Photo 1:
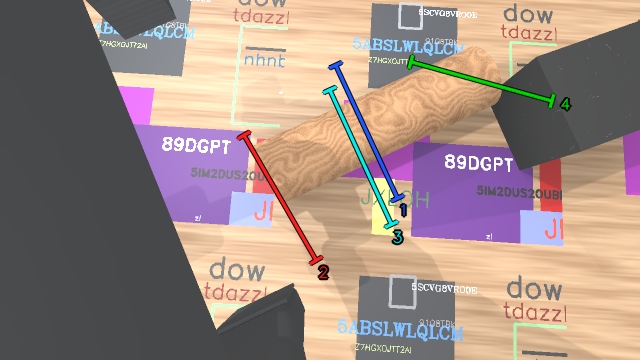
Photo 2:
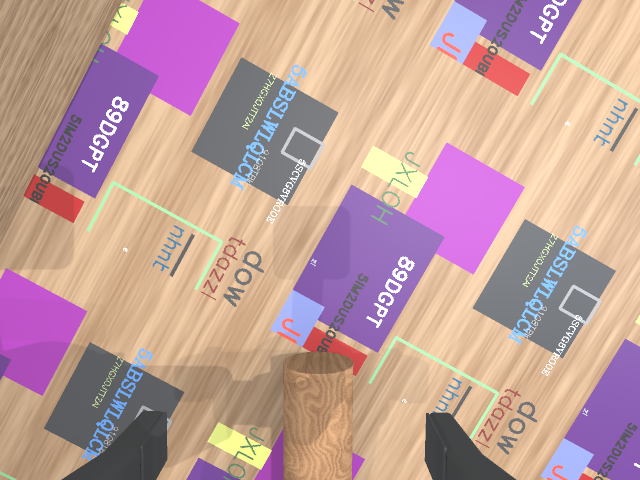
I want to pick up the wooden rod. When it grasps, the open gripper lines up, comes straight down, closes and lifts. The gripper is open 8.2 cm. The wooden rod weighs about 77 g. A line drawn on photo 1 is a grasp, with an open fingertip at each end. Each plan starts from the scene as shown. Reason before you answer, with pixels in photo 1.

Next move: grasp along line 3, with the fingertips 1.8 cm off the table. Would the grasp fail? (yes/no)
Open fingertips: [329, 89] and [391, 224]
Way in: clear.
The fingers overlap it by 1.7 cm from their tips.
Width at the pads: 3.6 cm
Once gripped, the pads press on it about 5° from head-on.
Weight: about 77 g
Center of mass: [376, 124], 1.6 cm horizontally from the middle of where it's gripped
The pads can hold that.
Answer: no

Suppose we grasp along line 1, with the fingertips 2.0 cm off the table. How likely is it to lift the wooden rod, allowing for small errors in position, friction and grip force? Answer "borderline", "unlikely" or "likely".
Open fingertips: [335, 65] and [397, 198]
Way in: clear.
The fingers overlap it by 1.6 cm from their tips.
Width at the pads: 3.4 cm
Once gripped, the pads press on it about 5° from head-on.
Weight: about 77 g
Center of mass: [376, 124], 0.7 cm horizontally from the middle of where it's gripped
The pads can hold that.
Answer: likely

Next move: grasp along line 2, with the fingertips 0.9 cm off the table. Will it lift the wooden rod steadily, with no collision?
Open fingertips: [243, 135] and [316, 260]
Way in: clear.
The fingers overlap it by 2.6 cm from their tips.
Width at the pads: 3.4 cm
Once gripped, the pads press on it head-on.
Weight: about 77 g
Center of mass: [376, 124], 6.4 cm horizontally from the middle of where it's gripped
The pads can hold that.
Answer: Yes
